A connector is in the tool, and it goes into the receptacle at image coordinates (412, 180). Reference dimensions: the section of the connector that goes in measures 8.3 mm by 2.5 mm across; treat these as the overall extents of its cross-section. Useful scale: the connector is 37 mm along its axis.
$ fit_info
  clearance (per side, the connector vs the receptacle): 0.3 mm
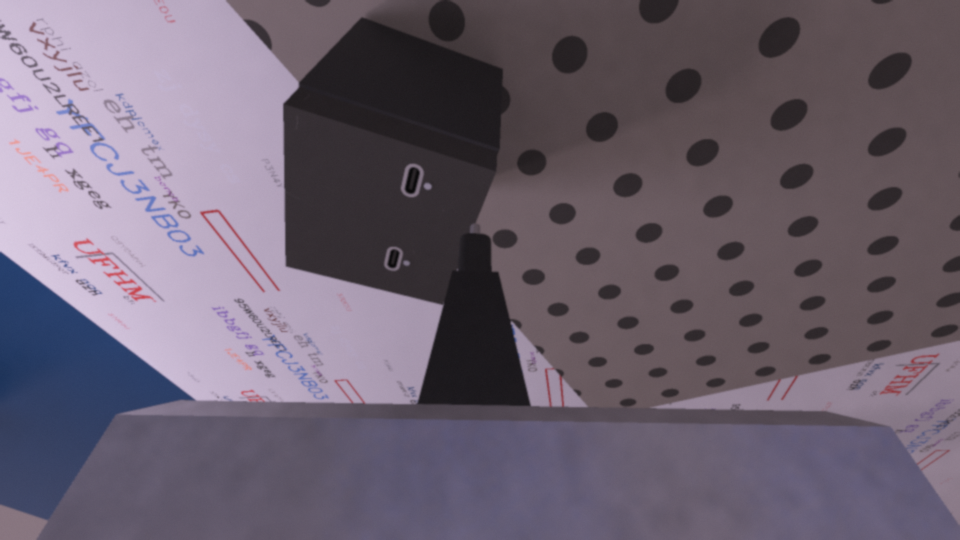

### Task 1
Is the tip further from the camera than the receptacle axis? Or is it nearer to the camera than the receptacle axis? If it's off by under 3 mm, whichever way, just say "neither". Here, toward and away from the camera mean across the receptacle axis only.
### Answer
neither
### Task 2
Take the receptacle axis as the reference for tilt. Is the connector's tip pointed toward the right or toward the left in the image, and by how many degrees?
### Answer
Toward the left, 3.0°
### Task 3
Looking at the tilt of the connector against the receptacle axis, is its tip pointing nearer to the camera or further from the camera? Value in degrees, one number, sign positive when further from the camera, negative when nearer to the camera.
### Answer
-0.7
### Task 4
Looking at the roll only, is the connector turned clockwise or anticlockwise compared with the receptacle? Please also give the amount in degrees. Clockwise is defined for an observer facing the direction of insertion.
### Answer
Anticlockwise, 15.8 degrees
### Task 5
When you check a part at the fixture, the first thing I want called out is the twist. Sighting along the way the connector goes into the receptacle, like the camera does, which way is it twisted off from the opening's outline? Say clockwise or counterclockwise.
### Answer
counterclockwise
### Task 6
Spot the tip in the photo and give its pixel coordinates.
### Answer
[475, 235]
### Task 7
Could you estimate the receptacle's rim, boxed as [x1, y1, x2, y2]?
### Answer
[404, 166, 420, 194]
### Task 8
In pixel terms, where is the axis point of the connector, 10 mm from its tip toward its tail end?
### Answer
[474, 263]
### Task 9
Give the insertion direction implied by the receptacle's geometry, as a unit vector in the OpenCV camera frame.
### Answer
[0.04, -0.70, 0.71]
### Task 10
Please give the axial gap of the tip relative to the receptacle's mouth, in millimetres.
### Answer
15 mm
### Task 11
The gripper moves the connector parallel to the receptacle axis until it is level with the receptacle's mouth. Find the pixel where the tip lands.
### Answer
[478, 200]
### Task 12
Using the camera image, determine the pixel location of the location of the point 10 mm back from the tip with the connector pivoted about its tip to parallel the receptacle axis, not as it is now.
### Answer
[472, 262]
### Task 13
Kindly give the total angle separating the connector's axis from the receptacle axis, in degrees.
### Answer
3.1 degrees
